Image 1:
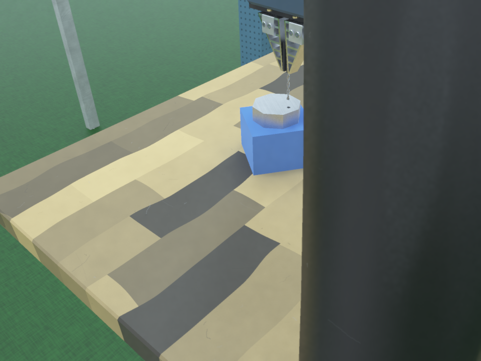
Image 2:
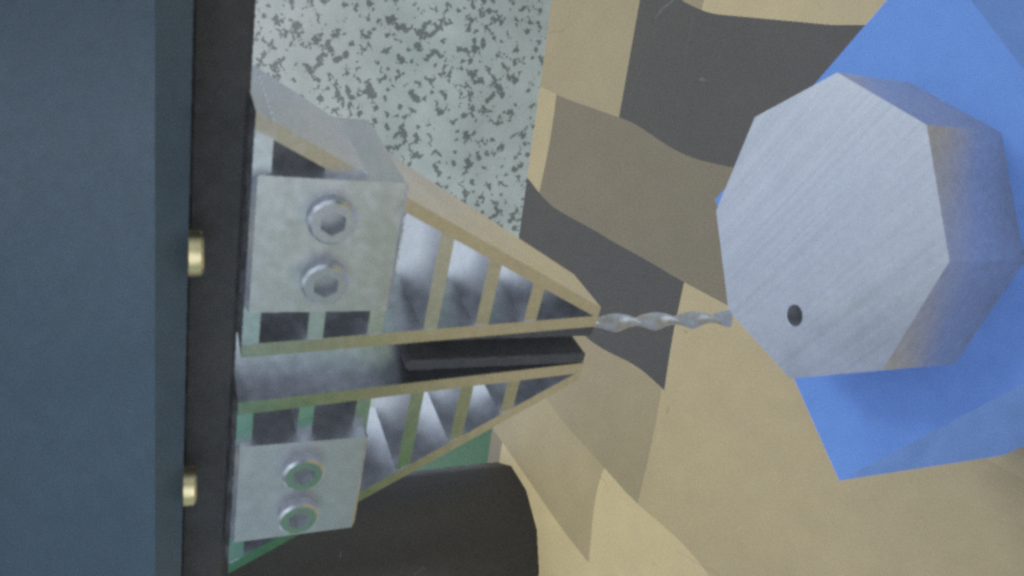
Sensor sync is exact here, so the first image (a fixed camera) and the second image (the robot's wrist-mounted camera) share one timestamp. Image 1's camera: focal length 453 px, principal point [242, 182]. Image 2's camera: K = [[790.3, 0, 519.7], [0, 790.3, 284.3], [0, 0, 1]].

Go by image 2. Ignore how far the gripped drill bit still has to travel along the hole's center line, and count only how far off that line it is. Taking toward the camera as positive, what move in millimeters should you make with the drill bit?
4.1 mm
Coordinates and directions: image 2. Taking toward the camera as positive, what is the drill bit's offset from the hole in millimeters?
-4.1 mm
